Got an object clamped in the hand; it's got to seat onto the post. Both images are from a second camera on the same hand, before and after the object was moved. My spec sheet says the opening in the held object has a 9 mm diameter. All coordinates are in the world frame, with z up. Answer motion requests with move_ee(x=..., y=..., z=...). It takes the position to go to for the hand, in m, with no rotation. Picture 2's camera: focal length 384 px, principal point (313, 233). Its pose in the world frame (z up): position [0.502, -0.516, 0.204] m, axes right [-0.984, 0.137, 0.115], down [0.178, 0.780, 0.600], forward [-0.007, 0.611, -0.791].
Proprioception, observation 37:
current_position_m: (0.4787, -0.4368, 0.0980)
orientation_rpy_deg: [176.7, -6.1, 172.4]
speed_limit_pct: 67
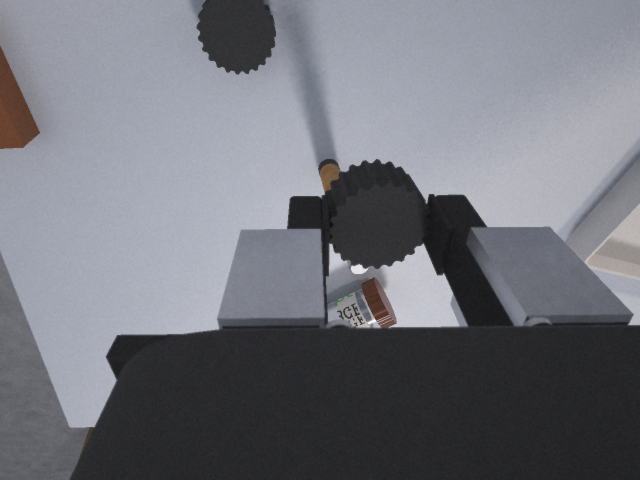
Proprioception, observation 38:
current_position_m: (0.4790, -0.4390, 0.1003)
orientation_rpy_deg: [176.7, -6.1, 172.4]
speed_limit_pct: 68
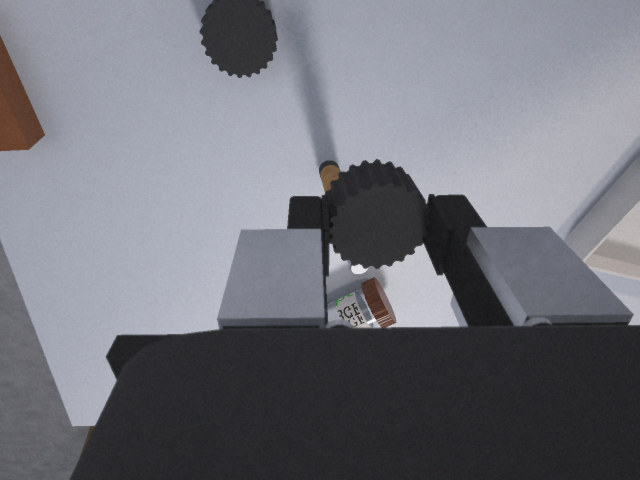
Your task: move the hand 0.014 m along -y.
move_ee(x=0.4790, y=-0.4530, z=0.1003)

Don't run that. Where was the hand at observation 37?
(0.4787, -0.4368, 0.0980)
